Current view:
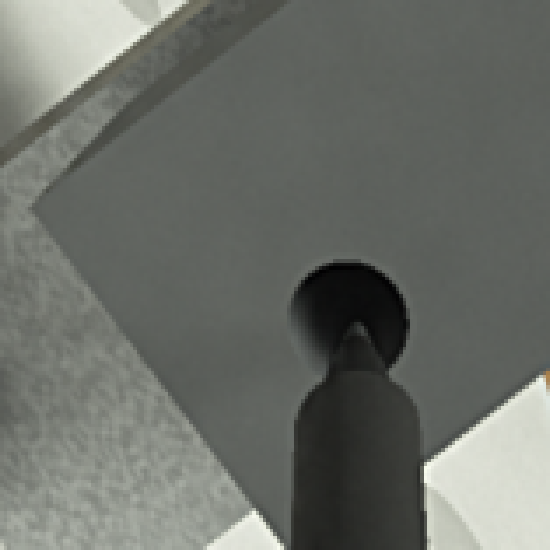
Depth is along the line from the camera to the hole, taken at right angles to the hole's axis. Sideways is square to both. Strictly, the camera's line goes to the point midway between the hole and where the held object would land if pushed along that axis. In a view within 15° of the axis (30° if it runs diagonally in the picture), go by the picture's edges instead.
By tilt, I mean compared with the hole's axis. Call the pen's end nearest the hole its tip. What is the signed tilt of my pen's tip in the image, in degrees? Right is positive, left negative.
-10°
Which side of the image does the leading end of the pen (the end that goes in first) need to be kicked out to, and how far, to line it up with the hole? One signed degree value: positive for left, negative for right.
-10°
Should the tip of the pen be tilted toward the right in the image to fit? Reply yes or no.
yes
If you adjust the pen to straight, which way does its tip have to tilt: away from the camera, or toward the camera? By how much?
Away from the camera, 7 degrees
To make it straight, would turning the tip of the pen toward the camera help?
No
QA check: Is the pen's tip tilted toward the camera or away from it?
The tip is tilted 7° toward the camera.
